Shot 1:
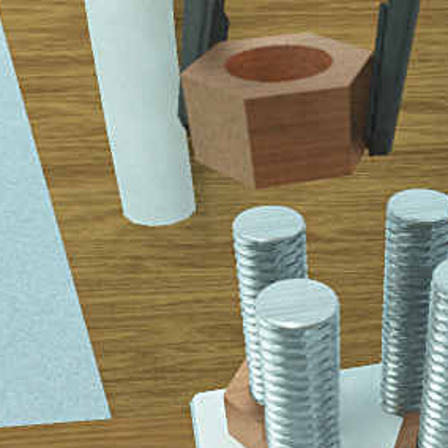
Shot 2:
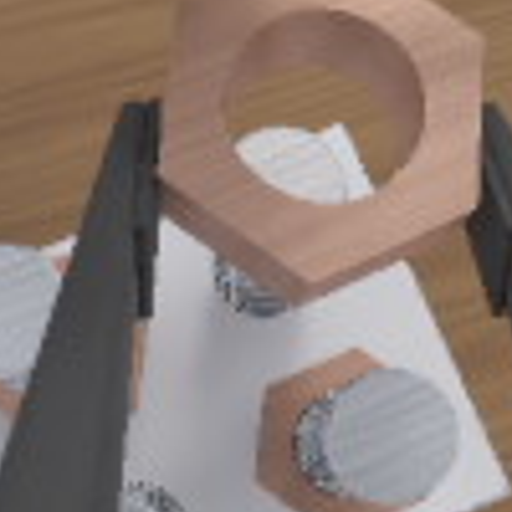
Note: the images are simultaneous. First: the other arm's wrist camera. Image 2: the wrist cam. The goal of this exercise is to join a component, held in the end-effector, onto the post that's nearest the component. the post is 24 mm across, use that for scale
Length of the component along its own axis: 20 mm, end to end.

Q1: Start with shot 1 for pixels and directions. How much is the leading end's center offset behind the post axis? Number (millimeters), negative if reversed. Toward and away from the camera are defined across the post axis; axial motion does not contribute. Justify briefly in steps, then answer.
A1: Shot 1: leading end at (287, 148), post at (296, 300)
Shot 2: leading end at (307, 150), post at (281, 189)
Let g be the gap along the axis, d the offset away from shot 1's camera, and s the offset to the right in shot 1
s ≈ -0.3 mm
In shot 1 it looks 36.8 mm out along the axis: 0.83 g + 0.56 d = 36.8
In shot 2 it looks 6.1 mm out along the axis: 0.23 g - 0.86 d - 0.46 s = 6.1
Solving: g = 41.5 mm, d = 4.2 mm
=> 4.2
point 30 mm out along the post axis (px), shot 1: (291, 200)
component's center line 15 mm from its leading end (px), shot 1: (281, 86)
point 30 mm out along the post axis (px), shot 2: (292, 143)
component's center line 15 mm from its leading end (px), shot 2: (320, 116)
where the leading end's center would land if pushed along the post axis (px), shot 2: (289, 213)
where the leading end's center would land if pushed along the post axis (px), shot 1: (295, 291)
